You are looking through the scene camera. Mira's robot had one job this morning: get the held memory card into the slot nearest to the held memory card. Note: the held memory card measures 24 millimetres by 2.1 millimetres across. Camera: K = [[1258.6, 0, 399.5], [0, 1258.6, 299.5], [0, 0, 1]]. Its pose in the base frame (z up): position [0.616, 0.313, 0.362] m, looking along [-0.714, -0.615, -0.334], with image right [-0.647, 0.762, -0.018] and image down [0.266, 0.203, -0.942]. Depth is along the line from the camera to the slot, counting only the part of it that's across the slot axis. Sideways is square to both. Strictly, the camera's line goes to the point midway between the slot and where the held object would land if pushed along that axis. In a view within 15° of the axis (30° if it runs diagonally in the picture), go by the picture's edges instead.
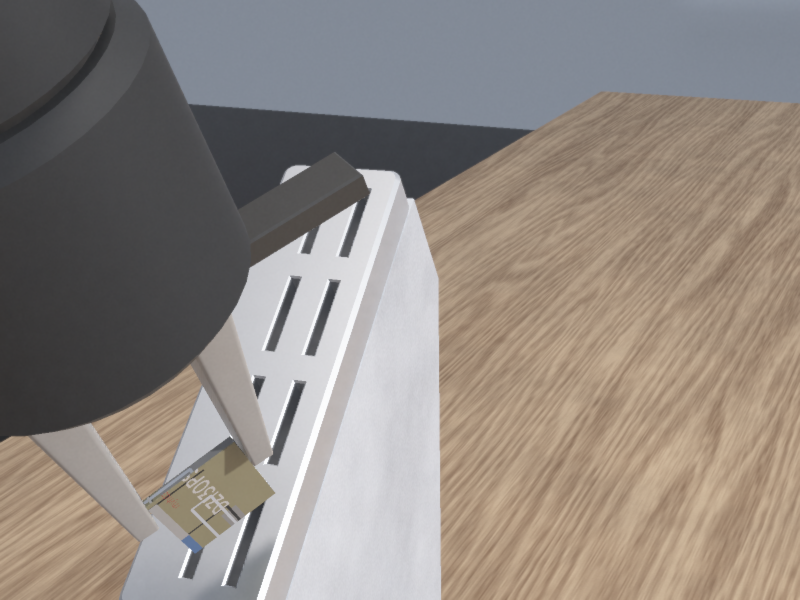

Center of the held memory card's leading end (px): (233, 520)
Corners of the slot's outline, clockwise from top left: (255, 493), (266, 495), (235, 586), (224, 584)
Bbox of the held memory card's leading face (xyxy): [191, 487, 275, 553]
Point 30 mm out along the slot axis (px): (206, 484)
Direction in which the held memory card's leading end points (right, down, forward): [0.20, 0.49, 0.85]
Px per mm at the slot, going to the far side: 3.4
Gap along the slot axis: 12 mm
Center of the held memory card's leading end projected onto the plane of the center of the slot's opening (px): (248, 540)
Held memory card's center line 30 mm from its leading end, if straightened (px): (192, 462)
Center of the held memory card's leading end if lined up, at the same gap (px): (230, 518)
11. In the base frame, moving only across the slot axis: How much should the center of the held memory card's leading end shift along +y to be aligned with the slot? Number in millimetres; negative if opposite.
-1
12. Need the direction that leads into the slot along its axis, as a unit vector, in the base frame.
[-0.55, -0.22, -0.81]
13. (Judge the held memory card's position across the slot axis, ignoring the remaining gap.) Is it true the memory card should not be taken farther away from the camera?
No
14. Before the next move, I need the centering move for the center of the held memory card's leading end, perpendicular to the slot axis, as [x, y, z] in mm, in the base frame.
[0.0, -0.9, 0.2]
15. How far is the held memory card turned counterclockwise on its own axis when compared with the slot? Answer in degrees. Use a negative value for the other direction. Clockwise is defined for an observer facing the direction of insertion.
-41
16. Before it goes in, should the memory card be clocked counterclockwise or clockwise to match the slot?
counterclockwise
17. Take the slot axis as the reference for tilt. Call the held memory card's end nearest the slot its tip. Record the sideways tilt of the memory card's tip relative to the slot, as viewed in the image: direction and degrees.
Right, 3°
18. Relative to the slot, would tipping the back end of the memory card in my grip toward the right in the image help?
Yes
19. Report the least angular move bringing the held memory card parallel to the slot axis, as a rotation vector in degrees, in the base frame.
[3, -5, -1]
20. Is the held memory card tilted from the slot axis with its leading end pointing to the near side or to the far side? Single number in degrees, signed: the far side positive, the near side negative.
5
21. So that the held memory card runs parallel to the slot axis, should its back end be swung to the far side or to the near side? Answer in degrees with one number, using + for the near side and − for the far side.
-5
